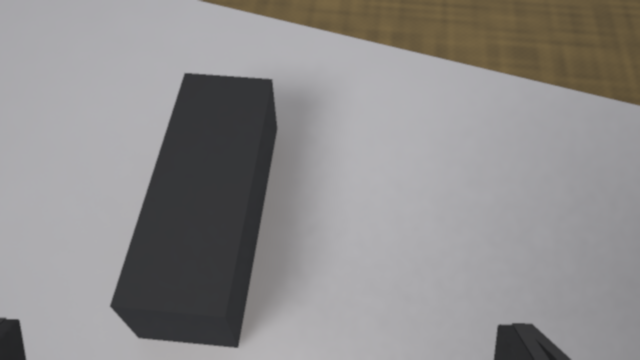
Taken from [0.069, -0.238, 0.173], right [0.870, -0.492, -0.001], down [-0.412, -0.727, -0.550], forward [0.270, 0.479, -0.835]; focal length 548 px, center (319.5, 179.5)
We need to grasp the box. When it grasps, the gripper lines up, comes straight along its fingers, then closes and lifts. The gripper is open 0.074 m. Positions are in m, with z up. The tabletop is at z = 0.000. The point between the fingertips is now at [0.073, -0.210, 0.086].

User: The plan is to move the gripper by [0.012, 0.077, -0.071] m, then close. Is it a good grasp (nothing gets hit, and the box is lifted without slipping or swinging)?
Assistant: Yes.

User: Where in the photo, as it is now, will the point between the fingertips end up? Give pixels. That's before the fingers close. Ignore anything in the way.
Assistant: [211, 191]

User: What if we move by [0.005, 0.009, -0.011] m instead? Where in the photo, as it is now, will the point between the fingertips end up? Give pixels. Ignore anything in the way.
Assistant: [267, 302]

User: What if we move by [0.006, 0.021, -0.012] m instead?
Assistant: [246, 252]

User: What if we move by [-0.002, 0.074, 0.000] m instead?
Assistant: [103, 57]

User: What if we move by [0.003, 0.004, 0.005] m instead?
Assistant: [262, 302]

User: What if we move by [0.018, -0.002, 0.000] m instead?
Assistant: [361, 300]
